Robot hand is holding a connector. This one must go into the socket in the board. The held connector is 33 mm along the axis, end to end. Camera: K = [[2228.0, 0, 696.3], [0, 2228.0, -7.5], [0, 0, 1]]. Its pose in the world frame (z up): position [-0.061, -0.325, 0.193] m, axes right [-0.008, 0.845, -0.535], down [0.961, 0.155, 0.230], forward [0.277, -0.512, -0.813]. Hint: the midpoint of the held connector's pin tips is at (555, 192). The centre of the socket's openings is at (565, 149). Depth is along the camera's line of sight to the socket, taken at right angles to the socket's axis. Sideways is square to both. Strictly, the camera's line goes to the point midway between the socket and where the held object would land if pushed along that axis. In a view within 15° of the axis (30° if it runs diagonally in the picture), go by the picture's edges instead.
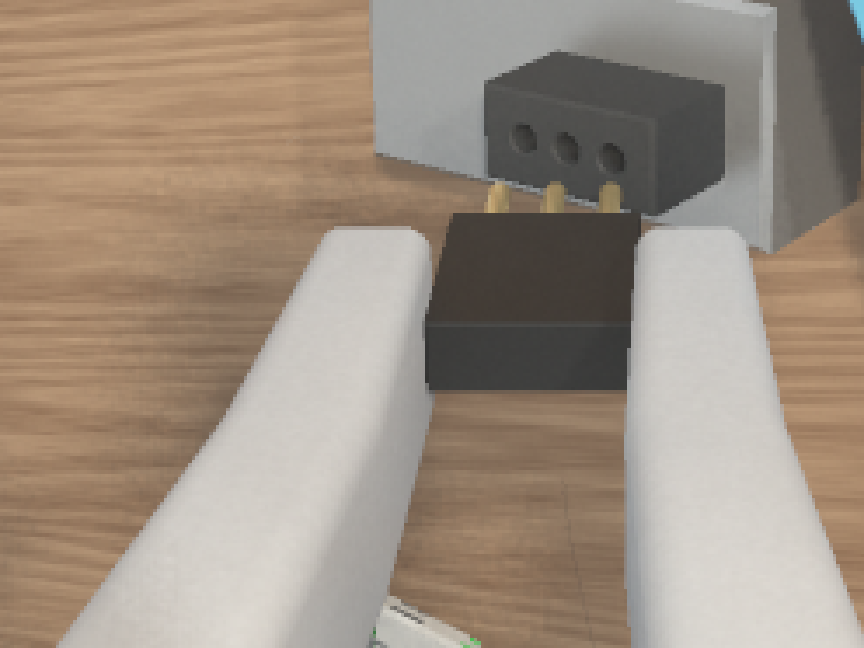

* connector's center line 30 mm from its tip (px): (532, 339)
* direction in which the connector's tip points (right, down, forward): [0.00, -0.30, 0.95]
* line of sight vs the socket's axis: 40.3°
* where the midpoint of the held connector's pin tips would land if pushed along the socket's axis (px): (589, 175)
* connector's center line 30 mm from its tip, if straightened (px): (337, 305)
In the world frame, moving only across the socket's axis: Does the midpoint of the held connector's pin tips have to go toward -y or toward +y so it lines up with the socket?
-y
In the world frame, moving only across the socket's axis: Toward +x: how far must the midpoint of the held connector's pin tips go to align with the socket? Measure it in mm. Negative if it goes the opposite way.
-2.0
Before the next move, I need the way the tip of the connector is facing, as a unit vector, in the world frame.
[-0.02, -0.53, -0.84]
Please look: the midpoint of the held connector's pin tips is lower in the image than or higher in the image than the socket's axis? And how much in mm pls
lower, 3.1 mm
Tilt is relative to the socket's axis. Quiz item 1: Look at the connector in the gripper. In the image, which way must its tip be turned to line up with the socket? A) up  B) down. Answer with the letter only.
B
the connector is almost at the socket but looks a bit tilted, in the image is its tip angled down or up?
its tip is angled up.
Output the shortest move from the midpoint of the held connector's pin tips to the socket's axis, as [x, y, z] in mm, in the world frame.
[-2.0, -2.7, 0.0]
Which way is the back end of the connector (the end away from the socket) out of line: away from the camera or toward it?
Toward it
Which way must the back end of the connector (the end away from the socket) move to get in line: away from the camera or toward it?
Away from the camera
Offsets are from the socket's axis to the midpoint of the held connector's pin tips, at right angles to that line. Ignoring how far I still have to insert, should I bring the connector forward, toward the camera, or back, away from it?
I should bring it back.
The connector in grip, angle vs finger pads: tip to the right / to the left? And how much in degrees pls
0.0°
